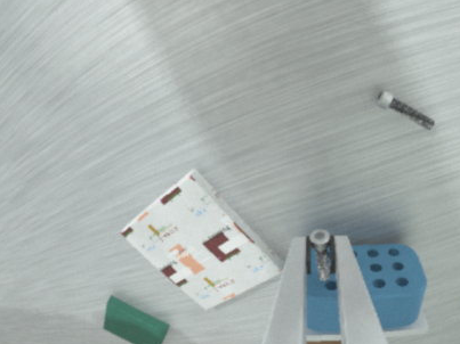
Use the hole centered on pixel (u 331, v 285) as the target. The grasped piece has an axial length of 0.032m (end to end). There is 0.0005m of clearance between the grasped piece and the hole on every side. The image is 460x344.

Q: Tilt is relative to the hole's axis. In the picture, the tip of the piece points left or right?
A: right

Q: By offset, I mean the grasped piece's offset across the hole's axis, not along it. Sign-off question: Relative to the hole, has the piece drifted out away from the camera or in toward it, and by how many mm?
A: Out away from the camera, 3 mm

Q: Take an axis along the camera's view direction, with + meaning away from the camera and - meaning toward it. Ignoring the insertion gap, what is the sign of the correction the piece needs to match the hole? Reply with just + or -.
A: -

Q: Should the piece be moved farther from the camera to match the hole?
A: No

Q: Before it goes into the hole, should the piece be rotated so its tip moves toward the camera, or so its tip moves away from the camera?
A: It should be rotated so its tip moves toward the camera.

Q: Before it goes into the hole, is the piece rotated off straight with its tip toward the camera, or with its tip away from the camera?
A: It's rotated with its tip away from the camera.

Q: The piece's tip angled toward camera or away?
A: away

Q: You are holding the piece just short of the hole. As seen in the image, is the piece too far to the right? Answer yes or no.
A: No

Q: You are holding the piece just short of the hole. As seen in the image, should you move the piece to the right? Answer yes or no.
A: Yes
